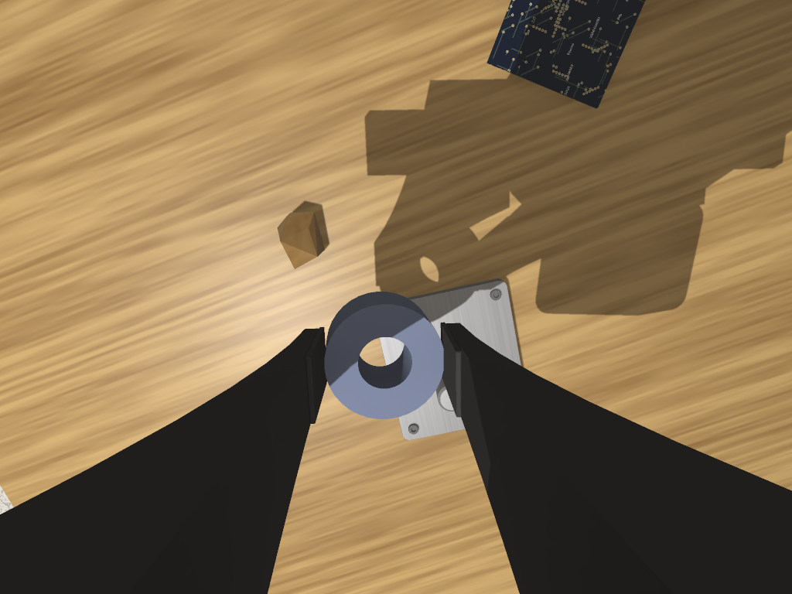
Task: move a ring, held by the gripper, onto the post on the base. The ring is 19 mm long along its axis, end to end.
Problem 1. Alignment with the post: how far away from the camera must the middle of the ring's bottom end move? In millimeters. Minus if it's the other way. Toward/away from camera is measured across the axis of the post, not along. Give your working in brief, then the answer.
Leading end at [380, 343], post at [452, 399]
Gap along the axis ≈ 10.8 mm
Pushed straight on, it lands at [381, 334]
Its miss has a component of 72.2 px nearer to the camera
Scale that way ≈ 2.62 px/mm
Offset = 72.2 / 2.62 = 27.6 mm
Final answer: 27.6

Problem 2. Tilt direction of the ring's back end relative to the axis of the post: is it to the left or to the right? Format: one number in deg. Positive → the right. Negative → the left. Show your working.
Leading end at [380, 343]
10 mm back along its center line: [382, 353]
If it were straight, that would be at [379, 353]
The difference has a component of 3.5 px to the right
At about 3.18 px/mm, that's 3.5 / 3.18 = 1.1 mm
Its back end leans asin(1.1 / 10) = 6° that way, so its leading end points to the left
Final answer: 6

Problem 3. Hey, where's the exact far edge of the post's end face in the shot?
[453, 410]

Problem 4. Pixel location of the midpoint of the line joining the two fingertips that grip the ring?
[383, 351]

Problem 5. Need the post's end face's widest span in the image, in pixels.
24 px

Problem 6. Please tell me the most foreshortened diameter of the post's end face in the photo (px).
22 px

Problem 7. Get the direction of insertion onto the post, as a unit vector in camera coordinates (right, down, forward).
[0.00, -0.21, 0.98]

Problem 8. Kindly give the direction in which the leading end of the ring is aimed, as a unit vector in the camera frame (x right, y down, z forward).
[-0.11, -0.20, 0.97]

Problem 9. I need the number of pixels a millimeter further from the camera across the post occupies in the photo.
2.5
